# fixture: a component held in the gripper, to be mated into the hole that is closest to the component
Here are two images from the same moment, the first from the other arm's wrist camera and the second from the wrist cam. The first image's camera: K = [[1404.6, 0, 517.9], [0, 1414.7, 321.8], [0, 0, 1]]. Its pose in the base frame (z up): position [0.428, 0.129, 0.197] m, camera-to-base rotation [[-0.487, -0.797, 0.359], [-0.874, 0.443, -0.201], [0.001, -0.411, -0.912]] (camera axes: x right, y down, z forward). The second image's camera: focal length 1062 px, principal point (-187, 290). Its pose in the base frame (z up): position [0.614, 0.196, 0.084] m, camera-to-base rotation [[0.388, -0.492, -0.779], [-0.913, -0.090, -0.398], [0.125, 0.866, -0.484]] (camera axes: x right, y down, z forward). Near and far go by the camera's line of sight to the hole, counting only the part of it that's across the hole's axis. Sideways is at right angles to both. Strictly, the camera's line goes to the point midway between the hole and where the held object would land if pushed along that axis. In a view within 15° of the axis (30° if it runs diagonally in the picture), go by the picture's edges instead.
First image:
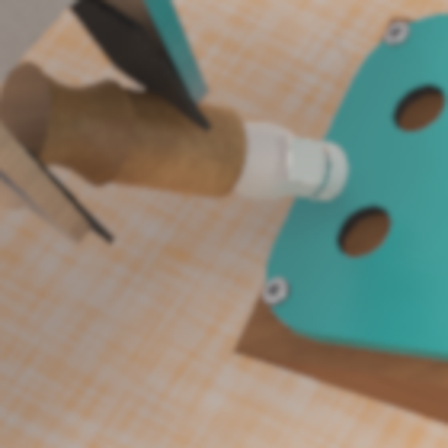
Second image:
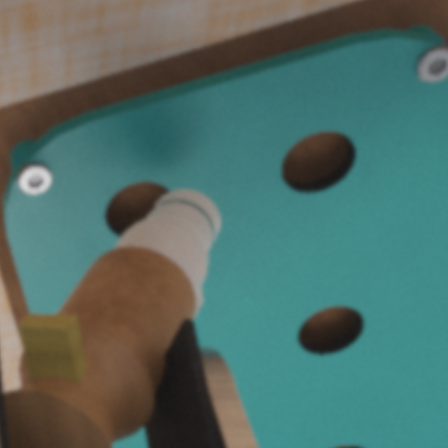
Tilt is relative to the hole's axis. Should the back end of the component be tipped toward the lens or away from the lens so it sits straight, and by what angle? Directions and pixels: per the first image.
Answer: Away from the lens, 6°

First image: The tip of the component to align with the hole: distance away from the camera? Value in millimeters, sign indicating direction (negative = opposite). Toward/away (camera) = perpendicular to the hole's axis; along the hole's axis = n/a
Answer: -5.3

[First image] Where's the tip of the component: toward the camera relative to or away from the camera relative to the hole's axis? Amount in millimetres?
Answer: Away, 5.3 mm
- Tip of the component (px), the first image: (329, 172)
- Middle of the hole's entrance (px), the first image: (363, 231)
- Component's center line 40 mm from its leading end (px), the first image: (86, 129)
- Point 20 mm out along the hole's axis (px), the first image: (295, 151)
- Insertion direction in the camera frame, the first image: [0.38, 0.50, 0.78]
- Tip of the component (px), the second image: (187, 217)
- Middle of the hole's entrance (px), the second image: (140, 211)
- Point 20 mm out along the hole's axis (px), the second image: (178, 305)
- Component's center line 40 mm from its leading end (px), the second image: (75, 398)
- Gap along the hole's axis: 8.5 mm
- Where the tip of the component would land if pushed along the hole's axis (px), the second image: (170, 181)
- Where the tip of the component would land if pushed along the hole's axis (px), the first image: (356, 204)

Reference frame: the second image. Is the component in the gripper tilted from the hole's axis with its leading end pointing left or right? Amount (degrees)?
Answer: Right, 25 degrees

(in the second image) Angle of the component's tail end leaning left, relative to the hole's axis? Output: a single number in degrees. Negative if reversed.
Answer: 25

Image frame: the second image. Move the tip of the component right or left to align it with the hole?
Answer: Left

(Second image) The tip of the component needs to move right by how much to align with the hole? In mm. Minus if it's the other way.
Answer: -5.0
